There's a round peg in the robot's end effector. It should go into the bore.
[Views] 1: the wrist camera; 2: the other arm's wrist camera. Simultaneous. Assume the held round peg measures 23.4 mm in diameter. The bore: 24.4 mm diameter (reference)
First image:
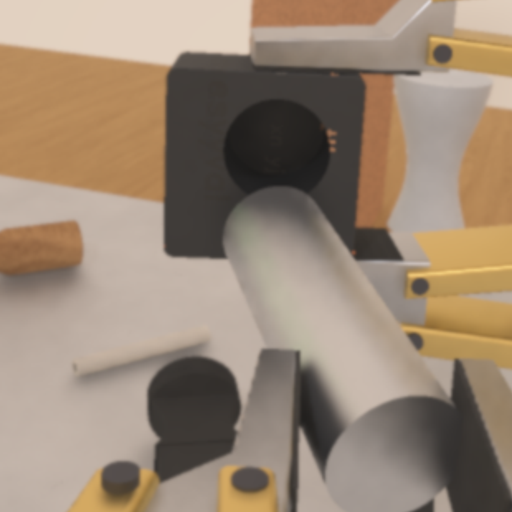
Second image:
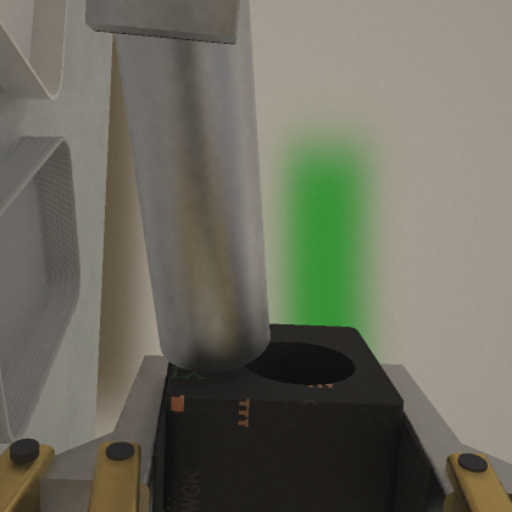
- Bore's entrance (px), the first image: [277, 151]
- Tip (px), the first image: [273, 233]
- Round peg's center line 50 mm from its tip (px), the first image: [346, 364]
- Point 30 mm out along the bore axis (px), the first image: [278, 192]
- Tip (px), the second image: [215, 337]
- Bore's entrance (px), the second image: [297, 361]
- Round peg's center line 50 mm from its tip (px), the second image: [191, 107]
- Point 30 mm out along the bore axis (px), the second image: [306, 223]
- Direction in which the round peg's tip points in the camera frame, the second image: [0.08, 0.91, 0.41]
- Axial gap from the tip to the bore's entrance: 4.6 mm
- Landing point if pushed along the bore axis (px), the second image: [214, 358]
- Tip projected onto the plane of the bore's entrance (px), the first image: [273, 226]

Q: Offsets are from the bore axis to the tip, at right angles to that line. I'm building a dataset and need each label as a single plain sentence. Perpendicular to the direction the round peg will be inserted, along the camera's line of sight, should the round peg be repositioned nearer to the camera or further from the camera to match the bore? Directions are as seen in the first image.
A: It should be repositioned nearer to the camera.

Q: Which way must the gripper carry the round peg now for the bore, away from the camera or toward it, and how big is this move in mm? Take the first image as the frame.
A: Toward the camera, 17.9 mm.

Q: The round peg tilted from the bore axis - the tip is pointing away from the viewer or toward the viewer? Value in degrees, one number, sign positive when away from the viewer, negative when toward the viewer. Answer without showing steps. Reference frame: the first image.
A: -8.7
